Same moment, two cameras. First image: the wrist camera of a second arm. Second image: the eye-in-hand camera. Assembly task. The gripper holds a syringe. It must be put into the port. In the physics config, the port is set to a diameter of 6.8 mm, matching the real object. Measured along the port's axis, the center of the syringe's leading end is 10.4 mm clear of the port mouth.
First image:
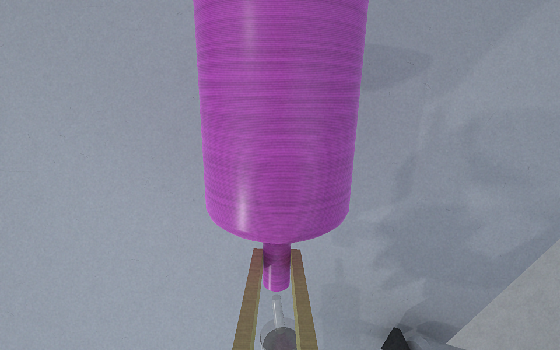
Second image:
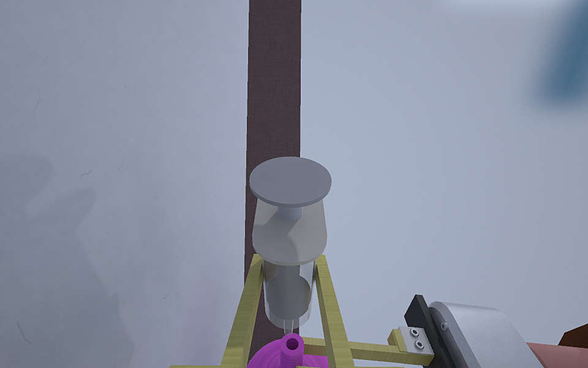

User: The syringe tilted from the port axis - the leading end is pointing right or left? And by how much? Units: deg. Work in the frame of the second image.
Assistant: 0 degrees
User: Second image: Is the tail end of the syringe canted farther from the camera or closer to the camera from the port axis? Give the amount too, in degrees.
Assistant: 7 degrees closer
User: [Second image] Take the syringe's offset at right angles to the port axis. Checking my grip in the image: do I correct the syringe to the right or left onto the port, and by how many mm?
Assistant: Right, 2 mm
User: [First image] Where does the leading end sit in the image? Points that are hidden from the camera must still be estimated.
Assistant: [276, 297]
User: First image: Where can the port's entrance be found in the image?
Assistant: [276, 282]
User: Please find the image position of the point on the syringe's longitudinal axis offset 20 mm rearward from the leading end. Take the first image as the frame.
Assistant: [280, 329]
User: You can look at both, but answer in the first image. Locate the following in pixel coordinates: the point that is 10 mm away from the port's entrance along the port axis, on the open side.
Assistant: [276, 300]
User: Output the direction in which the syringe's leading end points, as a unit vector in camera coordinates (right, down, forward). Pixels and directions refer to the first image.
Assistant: [-0.10, -0.95, -0.29]
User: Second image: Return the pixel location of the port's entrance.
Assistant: [292, 343]
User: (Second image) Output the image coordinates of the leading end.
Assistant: [288, 331]
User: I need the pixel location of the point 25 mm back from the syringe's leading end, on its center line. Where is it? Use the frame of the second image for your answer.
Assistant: [288, 304]
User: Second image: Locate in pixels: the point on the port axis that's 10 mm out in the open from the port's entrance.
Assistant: [292, 332]
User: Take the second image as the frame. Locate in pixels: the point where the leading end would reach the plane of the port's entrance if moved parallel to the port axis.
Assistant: [287, 343]
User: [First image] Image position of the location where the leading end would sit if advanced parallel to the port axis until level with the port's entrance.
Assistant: [276, 279]
